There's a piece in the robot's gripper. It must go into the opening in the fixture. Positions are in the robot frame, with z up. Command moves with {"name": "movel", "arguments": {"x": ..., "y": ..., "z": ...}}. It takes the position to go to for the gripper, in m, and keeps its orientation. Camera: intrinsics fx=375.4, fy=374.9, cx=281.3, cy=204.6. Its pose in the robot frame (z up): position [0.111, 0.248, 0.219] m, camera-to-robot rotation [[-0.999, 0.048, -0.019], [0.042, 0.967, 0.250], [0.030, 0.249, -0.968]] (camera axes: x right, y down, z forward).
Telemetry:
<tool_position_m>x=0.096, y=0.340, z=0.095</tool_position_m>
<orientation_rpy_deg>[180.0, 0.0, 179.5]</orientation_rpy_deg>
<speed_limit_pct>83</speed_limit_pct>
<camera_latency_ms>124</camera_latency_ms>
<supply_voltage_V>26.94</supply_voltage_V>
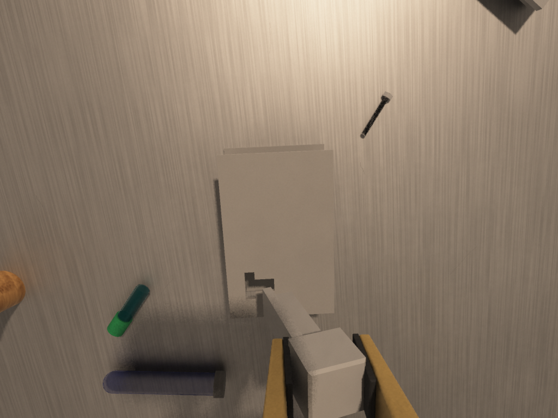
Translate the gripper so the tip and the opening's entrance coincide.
{"name": "movel", "arguments": {"x": 0.105, "y": 0.341, "z": 0.076}}
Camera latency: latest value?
124 ms
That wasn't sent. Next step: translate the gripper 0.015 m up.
{"name": "movel", "arguments": {"x": 0.096, "y": 0.340, "z": 0.110}}
